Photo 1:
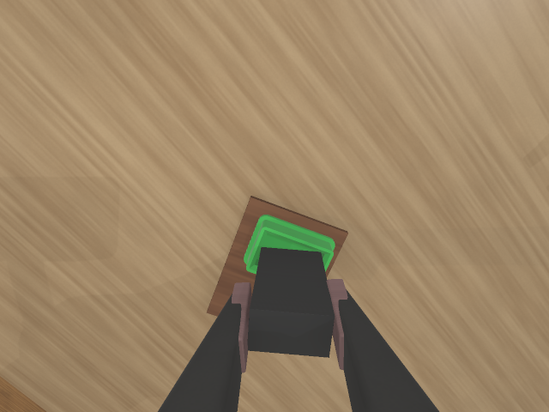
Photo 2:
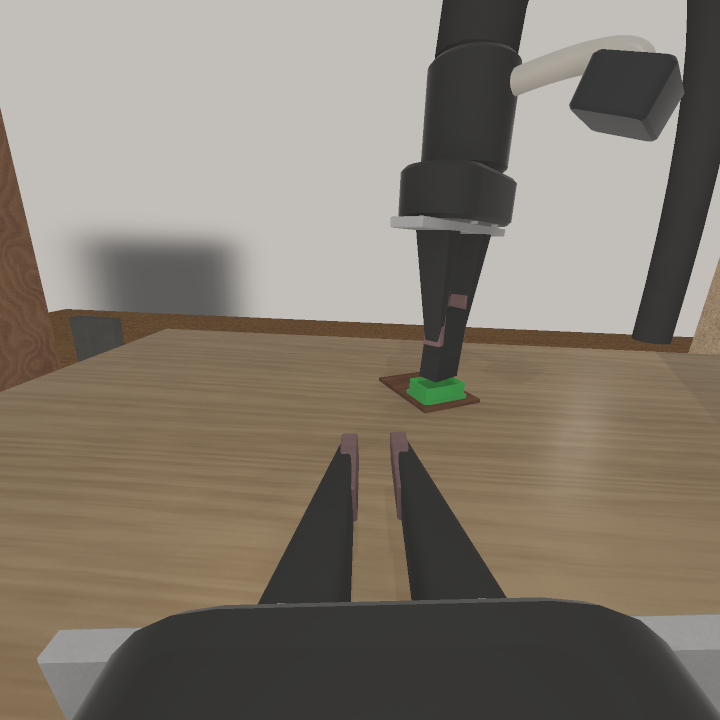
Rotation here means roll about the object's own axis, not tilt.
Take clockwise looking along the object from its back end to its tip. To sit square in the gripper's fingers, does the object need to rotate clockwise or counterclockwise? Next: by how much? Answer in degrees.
7° counterclockwise

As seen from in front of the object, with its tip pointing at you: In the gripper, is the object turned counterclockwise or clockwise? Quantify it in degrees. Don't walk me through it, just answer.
7° counterclockwise

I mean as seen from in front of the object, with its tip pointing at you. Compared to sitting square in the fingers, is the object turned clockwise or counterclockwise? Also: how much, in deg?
7° counterclockwise
